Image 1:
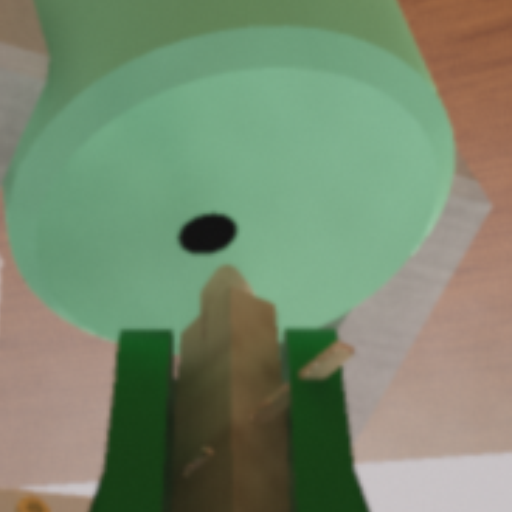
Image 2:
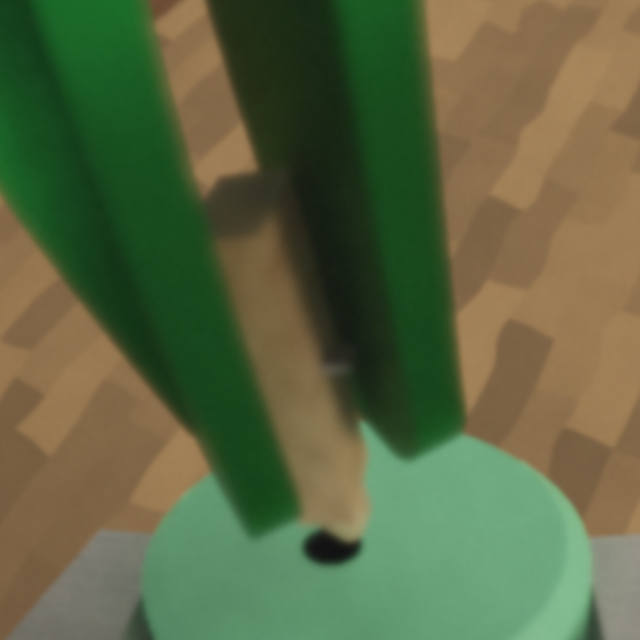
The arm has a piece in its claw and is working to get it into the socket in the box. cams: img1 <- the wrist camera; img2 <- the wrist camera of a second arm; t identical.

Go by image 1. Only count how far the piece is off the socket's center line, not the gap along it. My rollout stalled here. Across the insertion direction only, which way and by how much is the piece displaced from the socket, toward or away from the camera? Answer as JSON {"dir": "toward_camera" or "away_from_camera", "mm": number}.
{"dir": "away_from_camera", "mm": 2}
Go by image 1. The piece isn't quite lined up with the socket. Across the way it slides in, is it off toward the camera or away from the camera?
away
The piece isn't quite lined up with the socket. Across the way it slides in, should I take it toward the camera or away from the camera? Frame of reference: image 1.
toward
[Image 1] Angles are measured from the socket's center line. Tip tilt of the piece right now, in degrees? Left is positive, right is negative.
-11.0°
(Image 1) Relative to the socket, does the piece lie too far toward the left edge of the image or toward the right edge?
It lies too far toward the right edge.
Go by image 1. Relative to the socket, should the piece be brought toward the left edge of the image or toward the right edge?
It should be brought toward the left edge.
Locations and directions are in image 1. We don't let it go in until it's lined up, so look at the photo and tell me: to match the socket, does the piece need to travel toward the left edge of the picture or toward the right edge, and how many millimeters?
Toward the left edge, 1 mm
